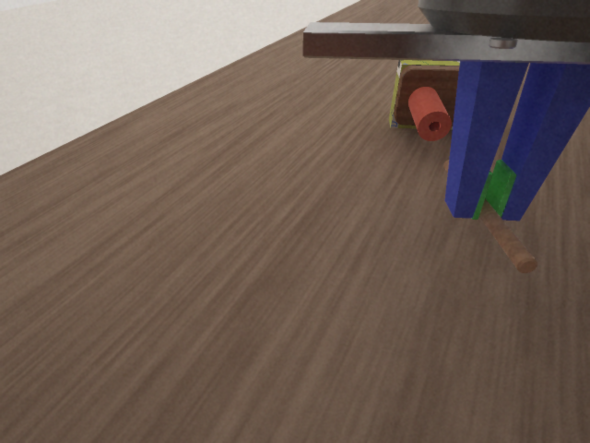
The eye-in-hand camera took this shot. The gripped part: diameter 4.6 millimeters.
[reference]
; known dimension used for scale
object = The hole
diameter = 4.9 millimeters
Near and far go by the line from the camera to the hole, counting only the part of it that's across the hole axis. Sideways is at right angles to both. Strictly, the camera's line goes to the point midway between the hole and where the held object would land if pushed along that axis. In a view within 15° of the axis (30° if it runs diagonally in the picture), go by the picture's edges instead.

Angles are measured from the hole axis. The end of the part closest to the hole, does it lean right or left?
It leans left.
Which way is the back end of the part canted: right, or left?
It's canted right.
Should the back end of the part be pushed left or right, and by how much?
Left, 5.8°
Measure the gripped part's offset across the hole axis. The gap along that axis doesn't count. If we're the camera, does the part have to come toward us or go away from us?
toward us
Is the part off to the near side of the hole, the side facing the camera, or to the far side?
far
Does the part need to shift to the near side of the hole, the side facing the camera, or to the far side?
near
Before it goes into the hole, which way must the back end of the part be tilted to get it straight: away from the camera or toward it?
The back end must be tilted 9.8° away from the camera.
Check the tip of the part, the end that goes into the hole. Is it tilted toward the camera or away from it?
Away from it
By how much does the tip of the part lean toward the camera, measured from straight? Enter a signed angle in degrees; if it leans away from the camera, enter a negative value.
-9.8°
